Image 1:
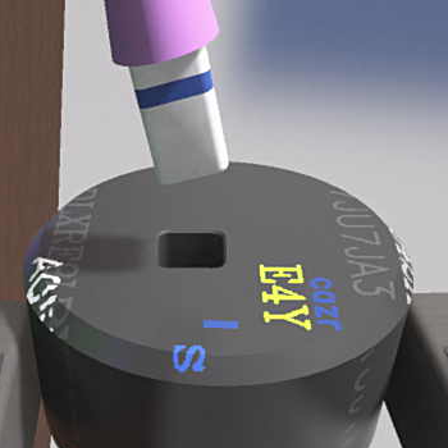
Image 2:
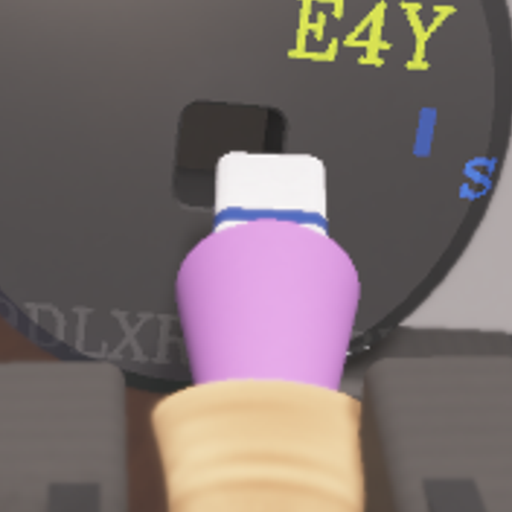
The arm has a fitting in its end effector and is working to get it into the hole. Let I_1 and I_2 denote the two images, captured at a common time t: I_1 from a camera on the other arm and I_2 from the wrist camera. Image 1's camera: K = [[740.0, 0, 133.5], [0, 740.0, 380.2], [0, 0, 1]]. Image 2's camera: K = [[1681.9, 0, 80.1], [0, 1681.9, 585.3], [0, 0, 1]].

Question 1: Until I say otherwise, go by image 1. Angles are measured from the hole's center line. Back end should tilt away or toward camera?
toward

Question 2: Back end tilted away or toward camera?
away

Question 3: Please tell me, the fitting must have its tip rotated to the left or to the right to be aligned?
To the left.

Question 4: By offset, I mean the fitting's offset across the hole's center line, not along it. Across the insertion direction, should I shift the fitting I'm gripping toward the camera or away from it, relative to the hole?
I should shift it away from the camera.

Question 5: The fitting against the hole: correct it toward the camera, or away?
away
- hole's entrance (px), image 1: (190, 248)
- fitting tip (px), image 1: (192, 165)
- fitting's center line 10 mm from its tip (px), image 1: (168, 62)
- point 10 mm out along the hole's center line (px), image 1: (192, 163)
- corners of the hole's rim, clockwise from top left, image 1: (159, 230), (223, 231), (224, 267), (155, 266)
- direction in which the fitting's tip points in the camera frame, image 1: [0.26, 0.76, 0.59]
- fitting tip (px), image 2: (267, 200)
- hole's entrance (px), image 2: (229, 159)
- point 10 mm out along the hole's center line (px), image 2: (239, 195)
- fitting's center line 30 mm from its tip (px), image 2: (265, 475)
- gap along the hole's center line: 10.7 mm
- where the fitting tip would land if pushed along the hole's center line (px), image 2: (254, 161)
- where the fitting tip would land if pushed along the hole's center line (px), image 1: (190, 257)

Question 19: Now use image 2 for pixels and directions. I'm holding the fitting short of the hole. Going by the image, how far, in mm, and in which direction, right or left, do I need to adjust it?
1.8 mm, left

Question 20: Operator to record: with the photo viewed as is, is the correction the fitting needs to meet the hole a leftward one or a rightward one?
Leftward
